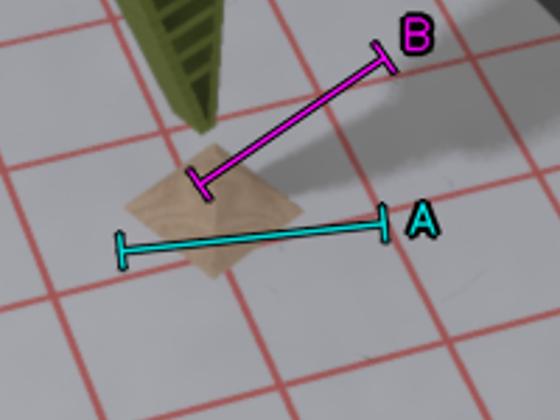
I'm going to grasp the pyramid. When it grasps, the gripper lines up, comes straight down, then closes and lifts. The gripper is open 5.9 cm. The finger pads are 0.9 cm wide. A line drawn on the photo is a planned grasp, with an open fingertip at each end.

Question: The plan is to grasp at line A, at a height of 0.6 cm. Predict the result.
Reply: It slips out of the fingers as they lift.
